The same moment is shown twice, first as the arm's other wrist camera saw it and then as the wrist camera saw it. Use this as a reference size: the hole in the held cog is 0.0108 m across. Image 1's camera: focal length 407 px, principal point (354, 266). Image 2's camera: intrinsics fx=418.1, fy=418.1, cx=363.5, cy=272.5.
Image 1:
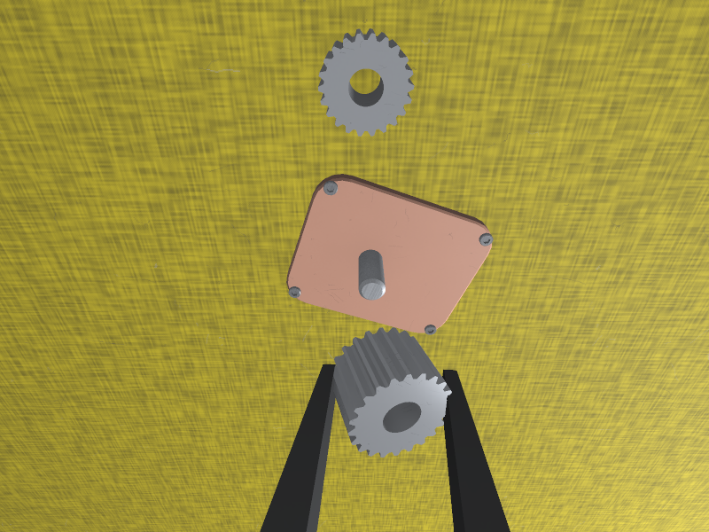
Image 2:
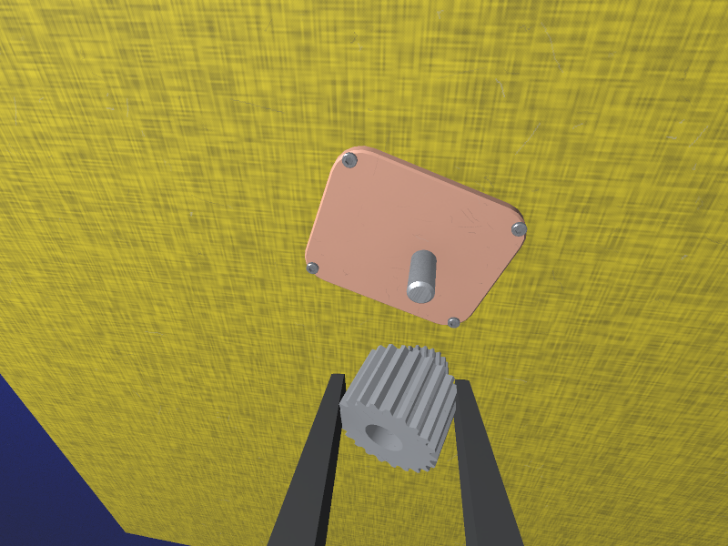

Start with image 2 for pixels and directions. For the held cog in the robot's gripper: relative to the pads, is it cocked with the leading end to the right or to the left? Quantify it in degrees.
Right, 22.0°
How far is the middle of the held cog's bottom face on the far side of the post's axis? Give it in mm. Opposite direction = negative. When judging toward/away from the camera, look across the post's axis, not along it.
+0.7
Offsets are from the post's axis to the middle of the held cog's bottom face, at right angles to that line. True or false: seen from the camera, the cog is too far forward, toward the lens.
False
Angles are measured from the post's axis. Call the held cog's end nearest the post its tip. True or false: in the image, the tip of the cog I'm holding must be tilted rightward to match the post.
False
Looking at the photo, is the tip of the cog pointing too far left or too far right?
It's pointing too far right.
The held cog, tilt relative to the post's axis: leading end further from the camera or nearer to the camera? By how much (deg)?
Nearer, 5.4°
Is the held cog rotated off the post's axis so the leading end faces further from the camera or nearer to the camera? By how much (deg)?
Nearer, 5.4°
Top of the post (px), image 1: (372, 291)
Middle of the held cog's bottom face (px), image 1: (376, 367)
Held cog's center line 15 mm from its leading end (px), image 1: (395, 404)
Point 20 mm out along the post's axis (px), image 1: (374, 326)
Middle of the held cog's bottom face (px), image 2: (411, 379)
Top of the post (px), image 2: (420, 294)
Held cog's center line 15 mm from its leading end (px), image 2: (391, 422)
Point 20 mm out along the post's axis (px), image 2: (416, 333)
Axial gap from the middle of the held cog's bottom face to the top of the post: 38.7 mm
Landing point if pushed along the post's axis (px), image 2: (420, 296)
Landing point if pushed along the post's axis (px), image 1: (372, 289)
